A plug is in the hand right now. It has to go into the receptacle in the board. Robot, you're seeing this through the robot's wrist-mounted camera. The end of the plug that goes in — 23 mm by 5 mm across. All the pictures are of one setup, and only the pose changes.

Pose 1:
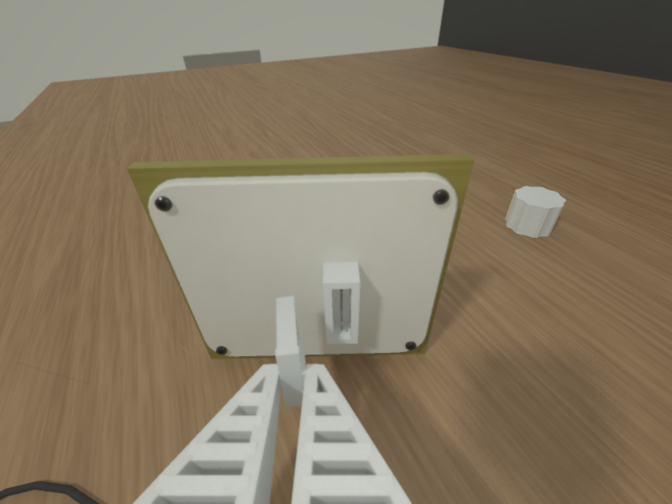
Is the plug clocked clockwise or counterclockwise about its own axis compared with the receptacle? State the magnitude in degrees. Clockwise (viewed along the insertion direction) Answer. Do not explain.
clockwise, 1°

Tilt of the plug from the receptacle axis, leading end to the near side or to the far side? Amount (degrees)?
far side, 1°

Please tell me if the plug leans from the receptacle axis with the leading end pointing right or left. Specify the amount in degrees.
left, 8°

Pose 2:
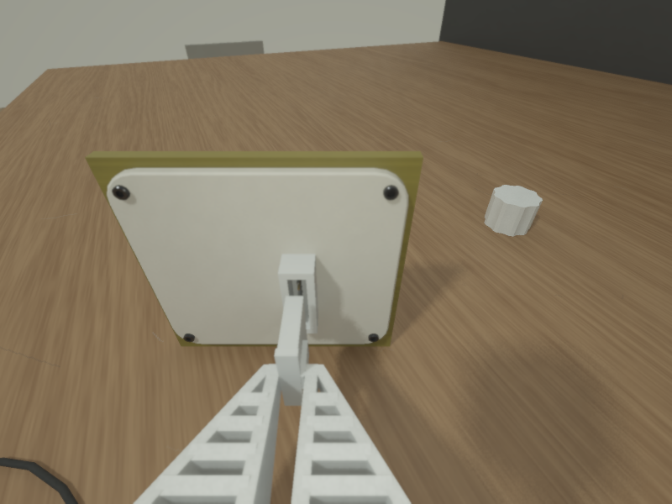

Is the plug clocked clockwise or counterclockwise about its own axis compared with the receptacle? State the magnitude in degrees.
0°

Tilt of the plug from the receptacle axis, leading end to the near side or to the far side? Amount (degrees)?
0°

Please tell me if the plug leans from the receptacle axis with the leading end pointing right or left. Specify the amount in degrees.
0°

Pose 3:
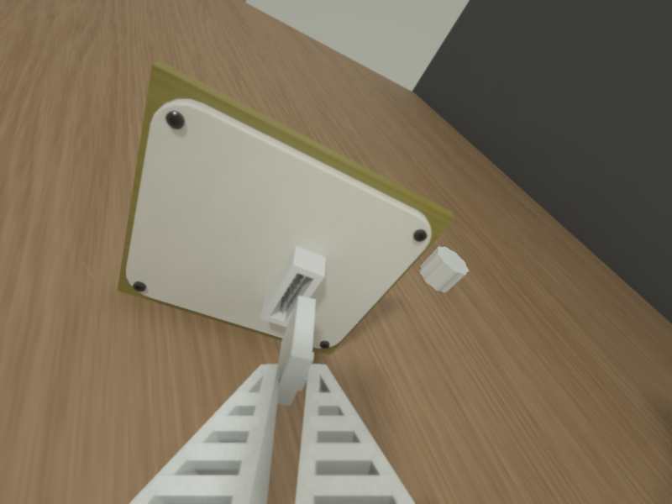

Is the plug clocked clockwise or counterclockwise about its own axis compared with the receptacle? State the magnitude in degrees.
counterclockwise, 10°

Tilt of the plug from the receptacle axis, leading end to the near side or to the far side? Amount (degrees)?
0°

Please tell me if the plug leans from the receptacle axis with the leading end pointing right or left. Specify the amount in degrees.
0°

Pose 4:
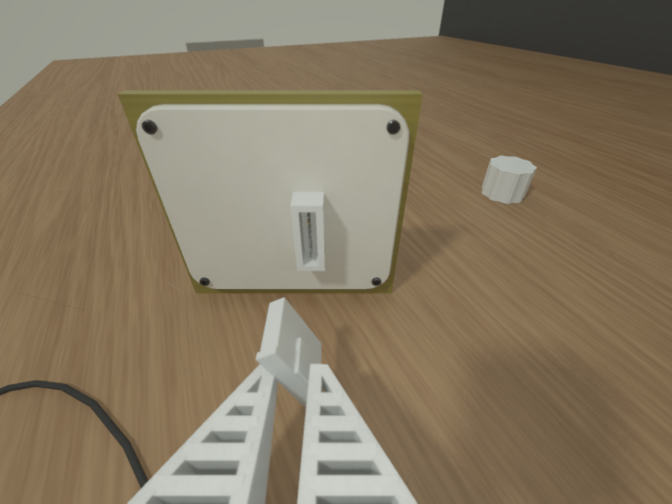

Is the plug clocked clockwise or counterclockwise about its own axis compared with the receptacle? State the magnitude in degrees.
counterclockwise, 26°

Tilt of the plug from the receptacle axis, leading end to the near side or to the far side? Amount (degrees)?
far side, 4°

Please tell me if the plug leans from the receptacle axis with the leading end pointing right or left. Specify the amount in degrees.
left, 1°

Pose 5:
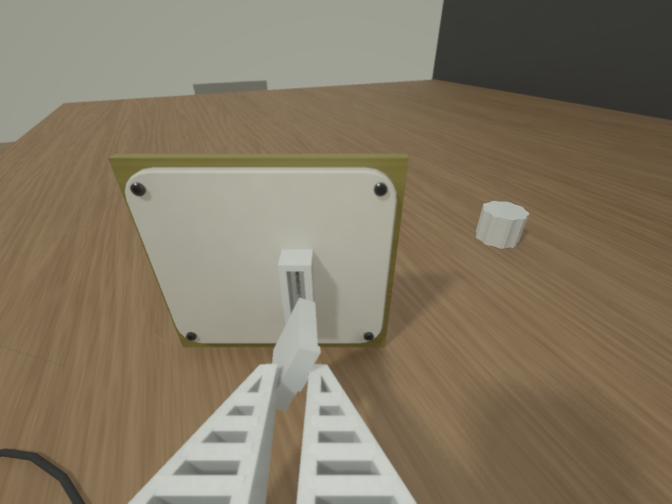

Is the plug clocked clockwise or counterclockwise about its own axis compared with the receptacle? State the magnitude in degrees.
clockwise, 25°

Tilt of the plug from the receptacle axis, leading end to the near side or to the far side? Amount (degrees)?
far side, 3°

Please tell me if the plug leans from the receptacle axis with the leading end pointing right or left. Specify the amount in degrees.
left, 5°

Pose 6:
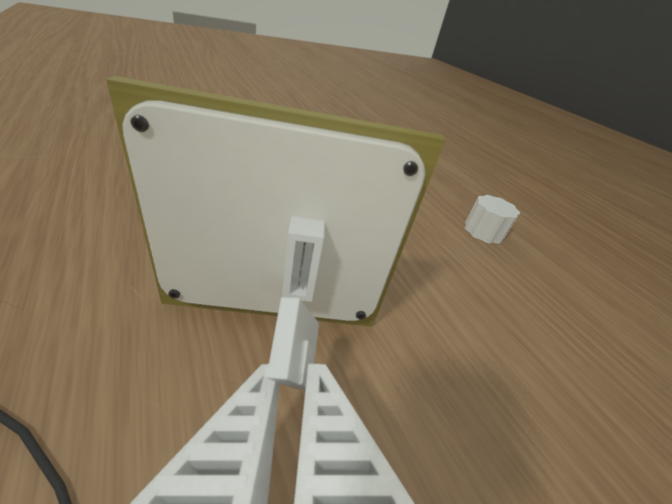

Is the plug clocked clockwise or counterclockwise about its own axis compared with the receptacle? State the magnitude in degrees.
counterclockwise, 19°

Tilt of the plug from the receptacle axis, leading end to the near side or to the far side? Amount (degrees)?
near side, 24°

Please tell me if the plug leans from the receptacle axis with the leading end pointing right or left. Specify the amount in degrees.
right, 2°

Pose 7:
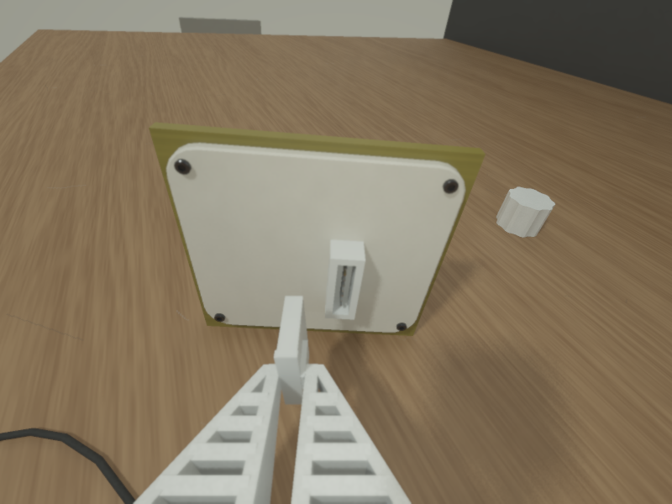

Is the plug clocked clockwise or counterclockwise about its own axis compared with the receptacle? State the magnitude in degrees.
counterclockwise, 5°

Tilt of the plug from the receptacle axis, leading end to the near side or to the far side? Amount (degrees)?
0°

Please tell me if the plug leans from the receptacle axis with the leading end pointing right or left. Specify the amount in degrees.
0°

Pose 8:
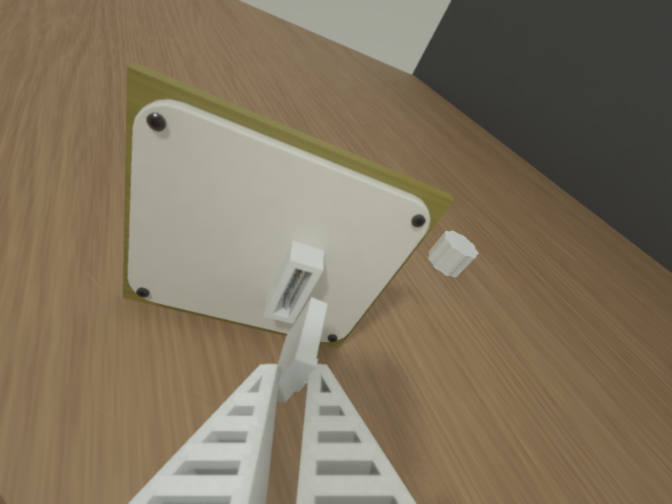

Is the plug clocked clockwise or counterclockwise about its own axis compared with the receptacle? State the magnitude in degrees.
clockwise, 1°

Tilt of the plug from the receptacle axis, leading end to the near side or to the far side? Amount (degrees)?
near side, 1°

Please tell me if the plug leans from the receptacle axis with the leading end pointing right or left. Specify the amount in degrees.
right, 9°
